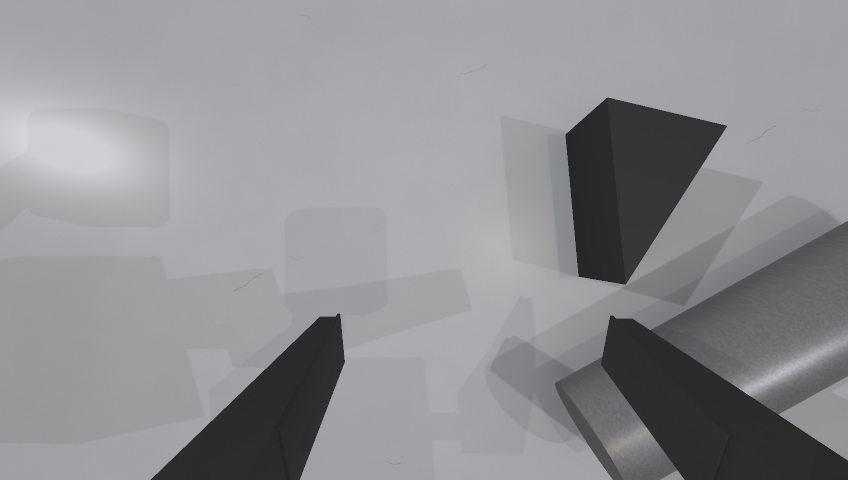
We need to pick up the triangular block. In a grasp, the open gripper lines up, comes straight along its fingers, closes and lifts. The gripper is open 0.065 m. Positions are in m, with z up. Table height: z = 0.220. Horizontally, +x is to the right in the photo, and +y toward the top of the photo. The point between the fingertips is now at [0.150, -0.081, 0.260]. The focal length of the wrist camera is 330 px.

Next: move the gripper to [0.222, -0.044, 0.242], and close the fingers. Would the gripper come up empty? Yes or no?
No

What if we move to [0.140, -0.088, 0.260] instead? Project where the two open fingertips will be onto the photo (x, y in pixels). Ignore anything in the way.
[301, 365] and [562, 368]
